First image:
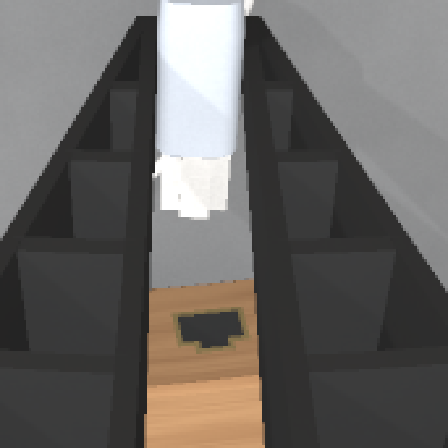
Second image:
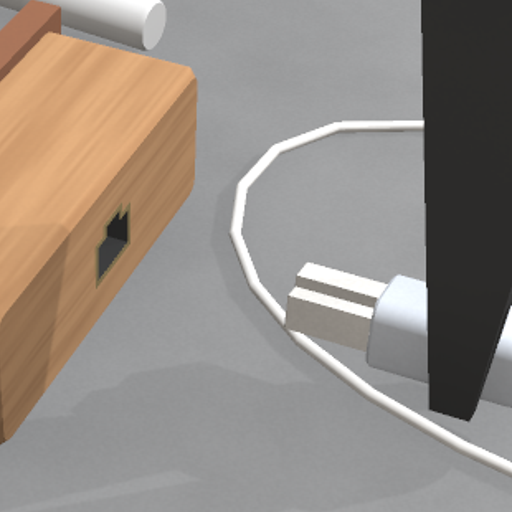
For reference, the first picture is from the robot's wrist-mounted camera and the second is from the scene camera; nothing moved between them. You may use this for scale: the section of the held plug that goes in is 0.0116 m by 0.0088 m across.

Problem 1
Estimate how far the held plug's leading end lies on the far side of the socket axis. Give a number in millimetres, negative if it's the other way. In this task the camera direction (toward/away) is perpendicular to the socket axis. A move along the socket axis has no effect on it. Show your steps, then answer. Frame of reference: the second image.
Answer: The second image: tip at (297, 295), socket at (113, 245)
The first image: tip at (193, 198), socket at (210, 326)
Let g be the gap along the axis, d the offset away from the second image's camera, and s the offset downward in the second image
s ≈ -0.3 mm
In the second image it looks 32.6 mm out along the axis: 0.94 g + 0.34 d = 32.6
In the first image it looks -3.9 mm across the axis (right is positive): -0.87 d + 0.5 s = -3.9
Solving: g = 33.1 mm, d = 4.3 mm
Answer: 4.3

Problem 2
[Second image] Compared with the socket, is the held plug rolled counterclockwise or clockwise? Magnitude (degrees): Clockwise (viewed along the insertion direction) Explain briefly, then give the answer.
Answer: Across its tip, its midline runs from (295, 317) to (300, 273)
Matched to the socket, that would run from (296, 315) to (299, 275)
So it's rolled about 8° clockwise
Answer: 8 deg clockwise

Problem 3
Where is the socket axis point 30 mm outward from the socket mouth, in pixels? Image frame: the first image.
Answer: (214, 218)

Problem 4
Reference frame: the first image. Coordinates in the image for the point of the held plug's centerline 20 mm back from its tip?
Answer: (197, 112)

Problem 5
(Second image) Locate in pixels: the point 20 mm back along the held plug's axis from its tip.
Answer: (409, 327)

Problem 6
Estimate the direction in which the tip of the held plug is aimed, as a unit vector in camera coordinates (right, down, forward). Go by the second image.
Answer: [-0.91, -0.27, 0.30]

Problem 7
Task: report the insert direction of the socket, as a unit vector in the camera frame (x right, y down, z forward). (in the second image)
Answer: [-0.92, -0.27, 0.28]

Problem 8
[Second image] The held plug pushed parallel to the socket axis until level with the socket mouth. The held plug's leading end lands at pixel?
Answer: (121, 245)

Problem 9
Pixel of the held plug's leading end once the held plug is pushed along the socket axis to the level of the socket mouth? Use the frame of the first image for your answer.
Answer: (191, 318)
